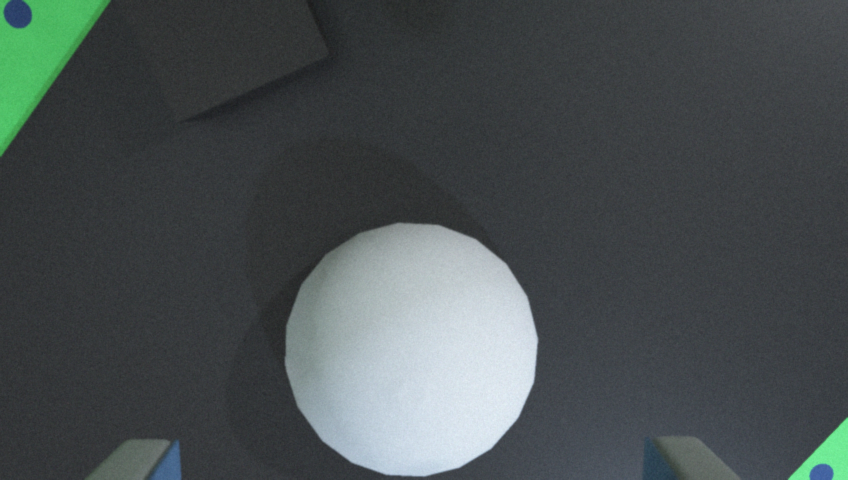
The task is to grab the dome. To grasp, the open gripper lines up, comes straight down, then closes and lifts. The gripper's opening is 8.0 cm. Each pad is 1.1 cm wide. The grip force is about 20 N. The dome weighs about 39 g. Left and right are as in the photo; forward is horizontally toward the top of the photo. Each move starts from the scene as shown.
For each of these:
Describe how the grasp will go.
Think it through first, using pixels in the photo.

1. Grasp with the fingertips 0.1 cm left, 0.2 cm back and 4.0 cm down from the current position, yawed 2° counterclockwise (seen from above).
Open fingertips: (234, 397) and (583, 384)
Their height above the table: 1.9 cm
Way in: clear.
The fingers overlap it by 1.2 cm from their tips.
They meet a corner or a slope.
That's too steep for friction to hold.
Answer: It slips out of the fingers as they lift.

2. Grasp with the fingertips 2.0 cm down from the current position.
Open fingertips: (212, 420) and (611, 418)
Their height above the table: 4.0 cm
Way in: clear.
Between the pads: nothing. They close 0.8 cm short of it.
Answer: The fingers miss it, and close on air.
